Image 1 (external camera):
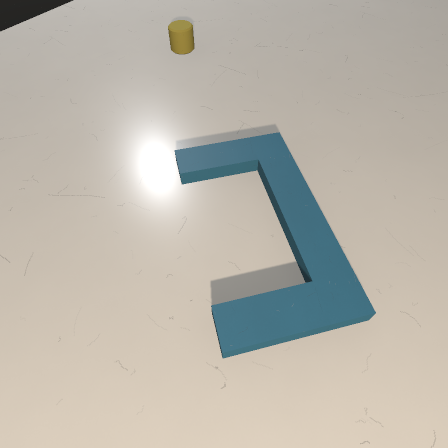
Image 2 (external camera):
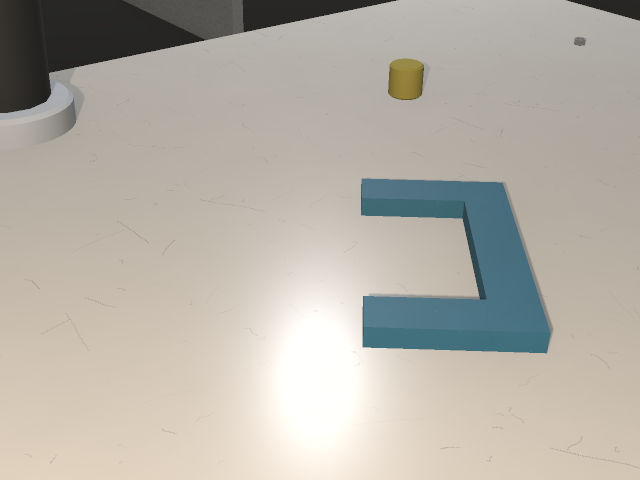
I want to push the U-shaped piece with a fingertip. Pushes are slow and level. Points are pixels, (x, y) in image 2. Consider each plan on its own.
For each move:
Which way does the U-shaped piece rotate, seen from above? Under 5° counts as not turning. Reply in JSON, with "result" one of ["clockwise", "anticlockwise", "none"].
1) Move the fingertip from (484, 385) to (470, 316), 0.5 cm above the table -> {"result": "none"}
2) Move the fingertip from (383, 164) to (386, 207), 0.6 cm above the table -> {"result": "anticlockwise"}
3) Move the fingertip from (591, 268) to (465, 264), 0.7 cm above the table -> {"result": "clockwise"}
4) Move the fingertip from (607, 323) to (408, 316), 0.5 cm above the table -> {"result": "clockwise"}
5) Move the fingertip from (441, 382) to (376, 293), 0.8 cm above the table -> {"result": "clockwise"}
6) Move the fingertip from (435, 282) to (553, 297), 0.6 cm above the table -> {"result": "anticlockwise"}
